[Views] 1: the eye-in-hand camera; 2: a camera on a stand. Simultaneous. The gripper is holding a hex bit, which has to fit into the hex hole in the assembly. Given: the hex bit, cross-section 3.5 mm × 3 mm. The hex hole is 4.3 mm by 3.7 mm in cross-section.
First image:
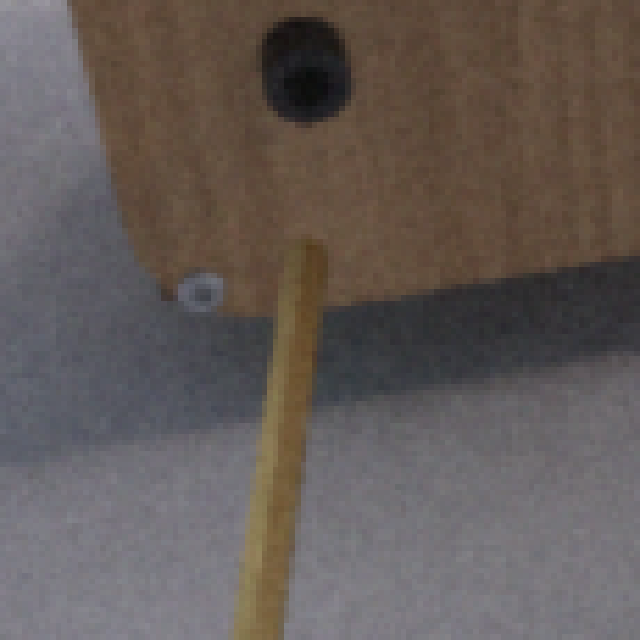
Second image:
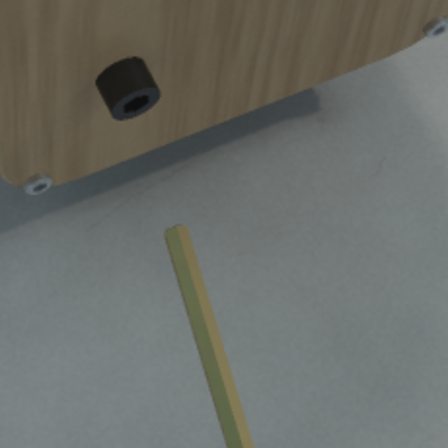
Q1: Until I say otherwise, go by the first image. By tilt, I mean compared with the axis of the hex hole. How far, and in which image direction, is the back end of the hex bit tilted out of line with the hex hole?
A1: 10° to the left

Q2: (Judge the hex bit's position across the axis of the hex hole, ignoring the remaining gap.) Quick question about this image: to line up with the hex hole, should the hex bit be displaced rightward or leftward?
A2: It should be displaced rightward.

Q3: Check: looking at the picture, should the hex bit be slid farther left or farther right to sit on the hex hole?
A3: Farther right

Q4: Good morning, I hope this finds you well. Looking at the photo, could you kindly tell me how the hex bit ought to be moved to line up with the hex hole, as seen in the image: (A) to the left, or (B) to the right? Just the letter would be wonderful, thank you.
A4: B

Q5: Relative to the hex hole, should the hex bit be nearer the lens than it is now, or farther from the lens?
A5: Nearer
